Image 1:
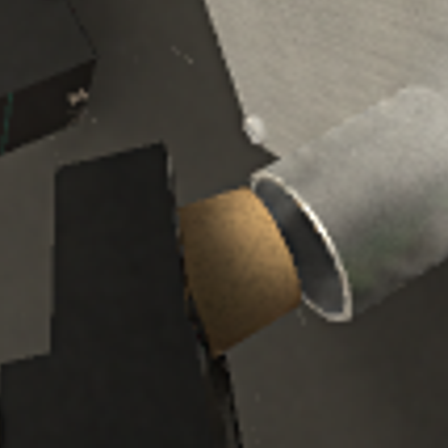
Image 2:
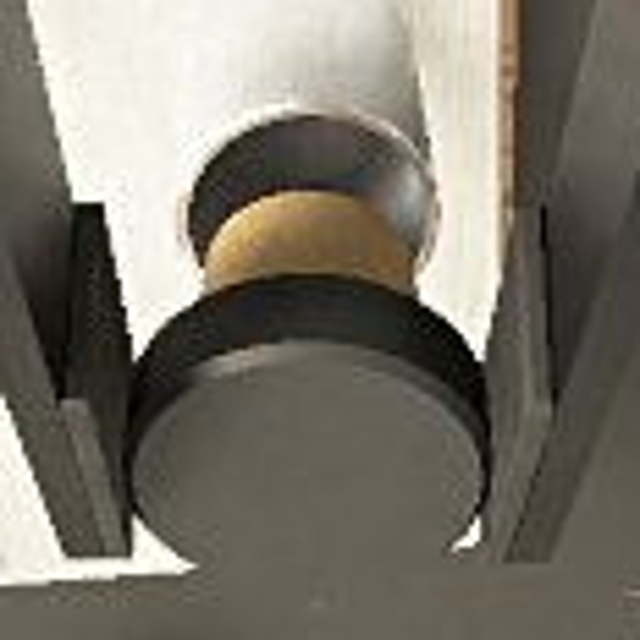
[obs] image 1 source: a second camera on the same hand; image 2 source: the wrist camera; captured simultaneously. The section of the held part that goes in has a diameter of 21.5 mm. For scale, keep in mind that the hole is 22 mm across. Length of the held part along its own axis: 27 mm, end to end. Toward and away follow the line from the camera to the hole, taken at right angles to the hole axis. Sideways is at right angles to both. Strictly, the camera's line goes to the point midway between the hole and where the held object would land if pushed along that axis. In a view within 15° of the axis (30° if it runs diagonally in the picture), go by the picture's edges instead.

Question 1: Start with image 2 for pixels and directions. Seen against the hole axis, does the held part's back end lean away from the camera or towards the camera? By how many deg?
away, 6.1°

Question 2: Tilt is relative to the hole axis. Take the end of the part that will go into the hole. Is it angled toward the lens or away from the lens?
Toward the lens

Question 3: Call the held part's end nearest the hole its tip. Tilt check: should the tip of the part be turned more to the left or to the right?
left

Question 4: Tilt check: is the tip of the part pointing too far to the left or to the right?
right

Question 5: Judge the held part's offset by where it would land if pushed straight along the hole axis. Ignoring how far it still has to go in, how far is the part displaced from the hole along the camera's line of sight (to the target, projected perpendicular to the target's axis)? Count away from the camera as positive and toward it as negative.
+4 mm

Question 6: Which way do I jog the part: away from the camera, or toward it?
toward

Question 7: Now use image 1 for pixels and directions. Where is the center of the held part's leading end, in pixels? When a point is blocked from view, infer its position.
[268, 246]

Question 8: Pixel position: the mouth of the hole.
[297, 247]

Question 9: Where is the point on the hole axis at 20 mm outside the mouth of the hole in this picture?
[185, 313]

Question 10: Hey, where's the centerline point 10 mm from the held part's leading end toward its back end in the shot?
[209, 273]

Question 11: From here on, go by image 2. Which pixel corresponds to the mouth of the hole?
[307, 223]

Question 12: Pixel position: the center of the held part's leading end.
[309, 273]

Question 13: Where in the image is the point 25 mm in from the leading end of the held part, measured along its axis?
[307, 473]

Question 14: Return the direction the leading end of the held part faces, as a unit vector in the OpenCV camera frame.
[0.00, -0.75, 0.66]

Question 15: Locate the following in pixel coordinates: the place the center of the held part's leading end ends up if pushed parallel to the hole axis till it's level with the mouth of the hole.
[308, 255]

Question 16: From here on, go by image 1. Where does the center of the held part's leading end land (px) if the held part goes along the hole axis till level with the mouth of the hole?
[284, 237]
